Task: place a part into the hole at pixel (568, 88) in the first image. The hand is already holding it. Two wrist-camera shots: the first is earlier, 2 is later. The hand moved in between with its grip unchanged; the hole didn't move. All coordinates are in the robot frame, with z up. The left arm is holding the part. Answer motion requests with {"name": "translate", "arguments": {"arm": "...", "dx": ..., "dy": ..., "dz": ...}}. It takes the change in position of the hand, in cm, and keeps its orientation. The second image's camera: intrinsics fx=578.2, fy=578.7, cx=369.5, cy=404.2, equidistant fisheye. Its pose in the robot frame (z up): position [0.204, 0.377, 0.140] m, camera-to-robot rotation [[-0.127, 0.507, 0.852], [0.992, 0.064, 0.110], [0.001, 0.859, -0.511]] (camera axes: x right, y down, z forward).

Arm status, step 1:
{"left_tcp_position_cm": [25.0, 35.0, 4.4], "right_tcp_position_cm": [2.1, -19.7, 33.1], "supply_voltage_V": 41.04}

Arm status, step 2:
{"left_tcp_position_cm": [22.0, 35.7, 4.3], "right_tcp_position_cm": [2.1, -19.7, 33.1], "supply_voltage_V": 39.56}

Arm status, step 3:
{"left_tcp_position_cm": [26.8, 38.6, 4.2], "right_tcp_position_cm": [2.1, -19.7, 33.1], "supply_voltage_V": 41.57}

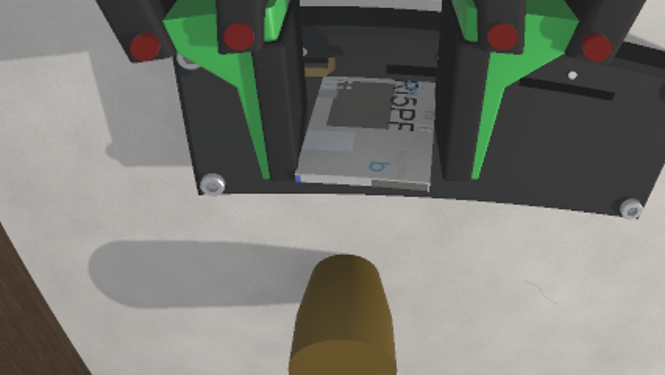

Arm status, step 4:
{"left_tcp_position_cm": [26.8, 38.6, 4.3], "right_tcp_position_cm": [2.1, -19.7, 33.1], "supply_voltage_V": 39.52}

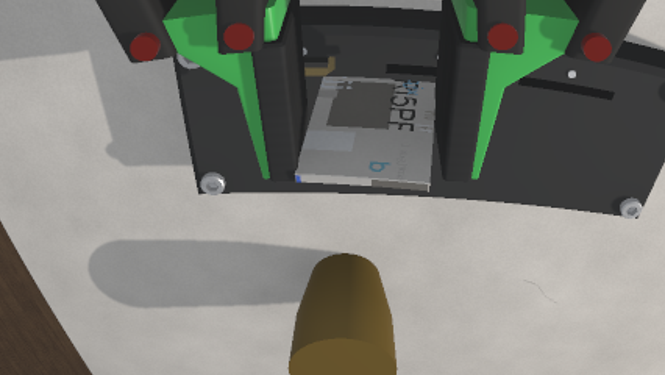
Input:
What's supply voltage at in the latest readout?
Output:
39.52 V

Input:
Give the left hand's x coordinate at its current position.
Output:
26.8

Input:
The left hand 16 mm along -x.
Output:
{"name": "translate", "arguments": {"arm": "left", "dx": -1.6, "dy": 0.0, "dz": 0.0}}
